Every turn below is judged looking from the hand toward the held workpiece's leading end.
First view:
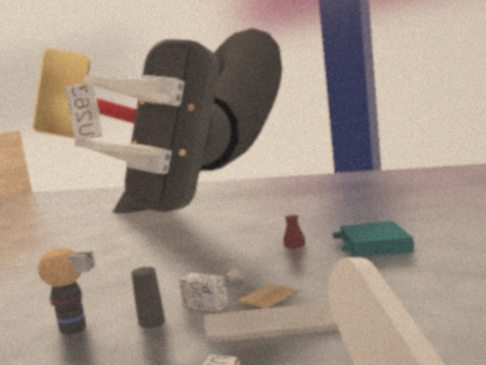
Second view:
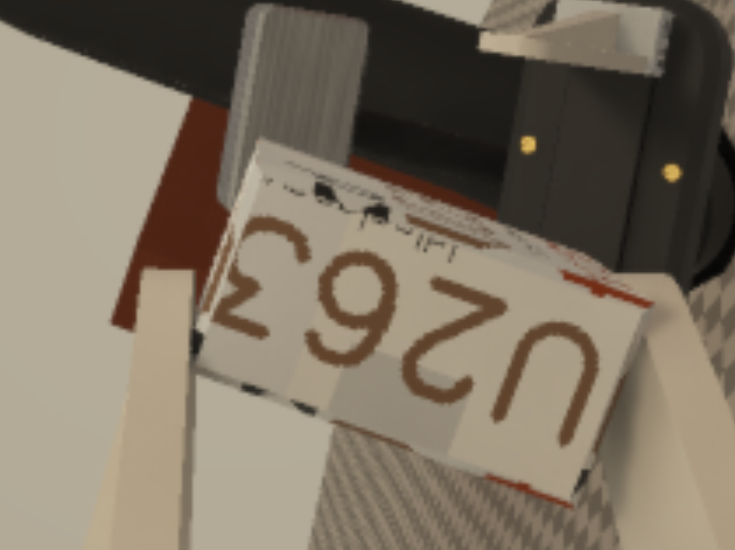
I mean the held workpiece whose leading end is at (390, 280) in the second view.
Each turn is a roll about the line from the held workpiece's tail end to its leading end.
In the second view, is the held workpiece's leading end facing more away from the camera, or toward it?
Away
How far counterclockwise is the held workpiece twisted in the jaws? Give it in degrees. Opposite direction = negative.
-19
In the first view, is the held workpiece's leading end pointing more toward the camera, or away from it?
Toward
